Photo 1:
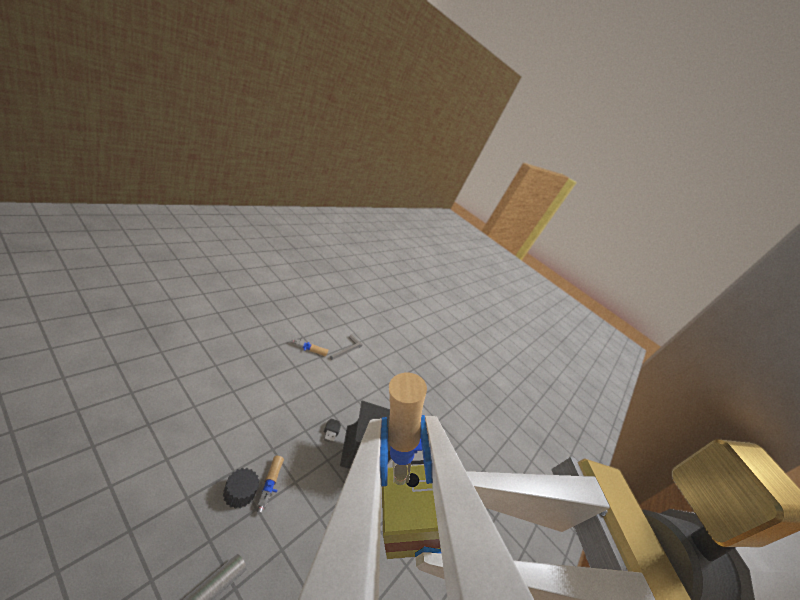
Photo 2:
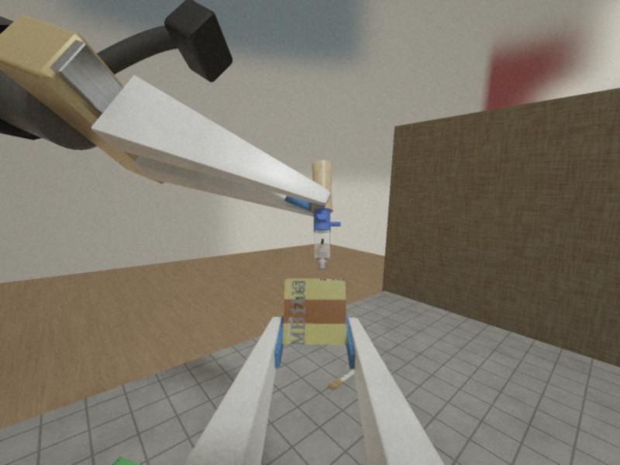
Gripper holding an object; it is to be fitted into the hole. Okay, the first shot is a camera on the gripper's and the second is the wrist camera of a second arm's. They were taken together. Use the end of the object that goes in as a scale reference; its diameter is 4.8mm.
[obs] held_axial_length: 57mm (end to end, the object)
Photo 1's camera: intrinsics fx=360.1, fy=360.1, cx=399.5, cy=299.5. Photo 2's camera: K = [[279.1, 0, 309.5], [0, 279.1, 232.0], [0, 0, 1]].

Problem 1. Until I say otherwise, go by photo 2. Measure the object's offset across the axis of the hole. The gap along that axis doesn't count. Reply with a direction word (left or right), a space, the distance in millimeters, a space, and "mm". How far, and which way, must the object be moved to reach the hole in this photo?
right 3.1 mm
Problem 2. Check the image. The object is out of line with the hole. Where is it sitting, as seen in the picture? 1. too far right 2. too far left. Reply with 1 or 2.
2
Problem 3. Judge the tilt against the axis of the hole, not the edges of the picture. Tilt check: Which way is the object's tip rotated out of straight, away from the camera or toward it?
The tip is rotated 4° away from the camera.
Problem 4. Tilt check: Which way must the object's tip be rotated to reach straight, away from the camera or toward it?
The tip must be rotated 4° toward the camera.
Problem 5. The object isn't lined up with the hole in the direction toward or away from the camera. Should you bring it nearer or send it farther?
Nearer
